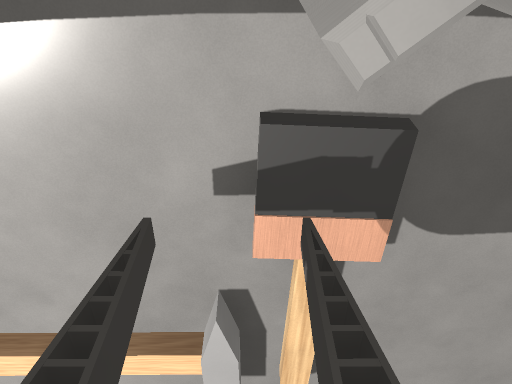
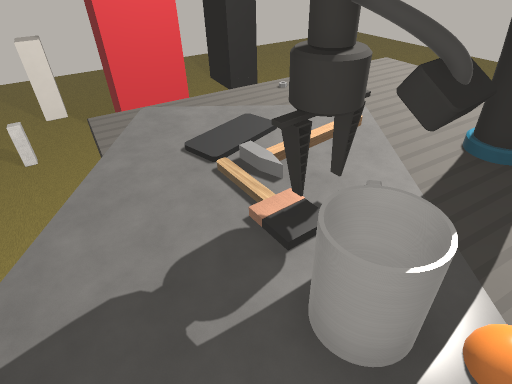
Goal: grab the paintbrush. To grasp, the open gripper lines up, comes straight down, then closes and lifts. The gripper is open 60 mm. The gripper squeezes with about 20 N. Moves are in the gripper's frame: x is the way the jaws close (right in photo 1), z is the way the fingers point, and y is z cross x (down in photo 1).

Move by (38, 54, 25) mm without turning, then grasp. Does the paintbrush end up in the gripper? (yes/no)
yes

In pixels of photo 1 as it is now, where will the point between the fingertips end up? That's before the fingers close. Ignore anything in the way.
(303, 279)

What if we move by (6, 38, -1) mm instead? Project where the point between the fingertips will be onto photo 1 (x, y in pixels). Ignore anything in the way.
(243, 297)

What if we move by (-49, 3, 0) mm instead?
(106, 237)

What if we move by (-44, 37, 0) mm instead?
(134, 294)

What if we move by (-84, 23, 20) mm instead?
(55, 241)
